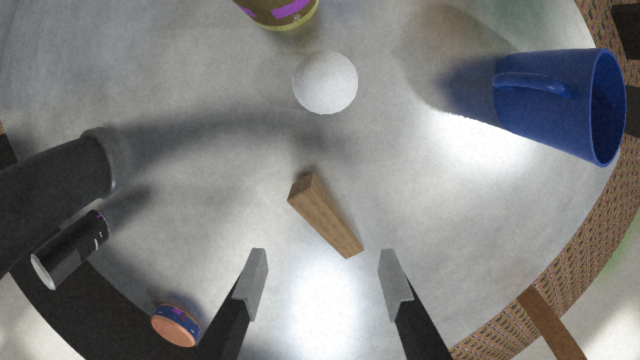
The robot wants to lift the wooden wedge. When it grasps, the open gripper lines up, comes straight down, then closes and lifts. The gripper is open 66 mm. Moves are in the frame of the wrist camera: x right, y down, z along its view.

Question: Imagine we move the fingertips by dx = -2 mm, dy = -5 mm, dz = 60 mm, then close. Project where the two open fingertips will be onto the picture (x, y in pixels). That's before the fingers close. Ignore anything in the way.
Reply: [280, 231] and [359, 232]

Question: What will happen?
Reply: The fingers miss it, and close on air.
